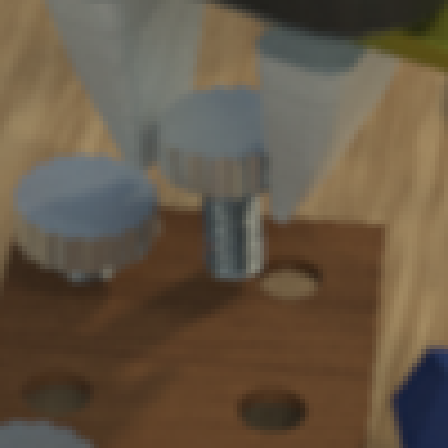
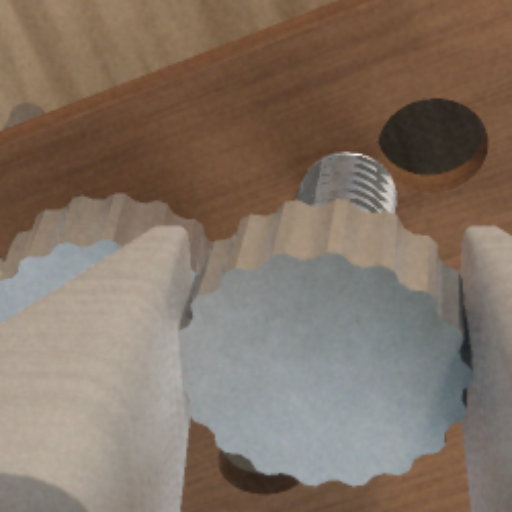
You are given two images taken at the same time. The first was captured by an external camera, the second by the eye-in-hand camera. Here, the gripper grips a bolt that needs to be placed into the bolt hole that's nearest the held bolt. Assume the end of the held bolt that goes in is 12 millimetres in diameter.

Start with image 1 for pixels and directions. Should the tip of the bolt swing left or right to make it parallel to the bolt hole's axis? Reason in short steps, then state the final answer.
Tip at (233, 264)
30 mm back along its center line: (228, 138)
If it were straight, that would be at (238, 145)
The difference has a component of 10.3 px left
At about 5.09 px/mm, that's 10.3 / 5.09 = 2.0 mm
Its rear end leans asin(2.0 / 30) = 4° that way, so its tip points right
So: left
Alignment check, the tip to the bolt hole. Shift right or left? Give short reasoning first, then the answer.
Tip at (233, 264), bolt hole at (288, 277)
Gap along the axis ≈ 2.4 mm
Pushed straight in, it lands at (233, 274)
Its miss has a component of 55.6 px left
Scale that way ≈ 4.92 px/mm
Offset = 55.6 / 4.92 = 11.3 mm
So: right
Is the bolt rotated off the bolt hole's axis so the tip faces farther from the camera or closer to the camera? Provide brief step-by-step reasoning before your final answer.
If it were straight, the bolt would be seen about 52° from end-on
It's seen about 56° from end-on
Its rear end leans 56 - 52 = 4° farther from the camera, so its tip points closer to the camera
So: closer
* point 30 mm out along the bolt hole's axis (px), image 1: (295, 158)
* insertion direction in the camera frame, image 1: [-0.09, 0.79, 0.61]
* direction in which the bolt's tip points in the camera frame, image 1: [-0.02, 0.84, 0.54]
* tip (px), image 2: (348, 191)
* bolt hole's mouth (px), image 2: (432, 146)
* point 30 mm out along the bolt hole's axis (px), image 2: (457, 307)
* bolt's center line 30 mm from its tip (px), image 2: (324, 350)
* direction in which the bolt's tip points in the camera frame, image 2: [0.10, -0.47, 0.88]
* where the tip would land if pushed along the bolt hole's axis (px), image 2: (348, 180)
